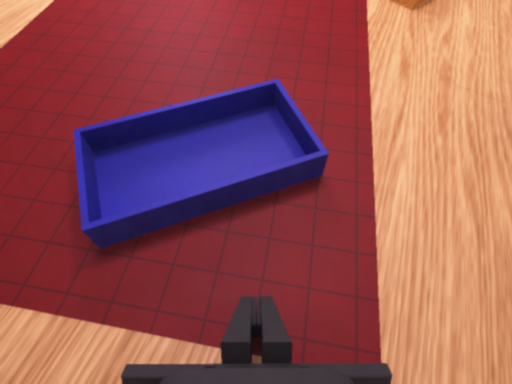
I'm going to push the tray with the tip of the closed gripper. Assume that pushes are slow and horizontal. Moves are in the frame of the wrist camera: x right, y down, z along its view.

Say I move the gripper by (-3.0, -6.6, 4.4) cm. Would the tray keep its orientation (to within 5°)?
Yes

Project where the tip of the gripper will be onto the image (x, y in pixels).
(211, 180)

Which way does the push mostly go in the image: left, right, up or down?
up

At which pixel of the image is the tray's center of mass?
(201, 157)
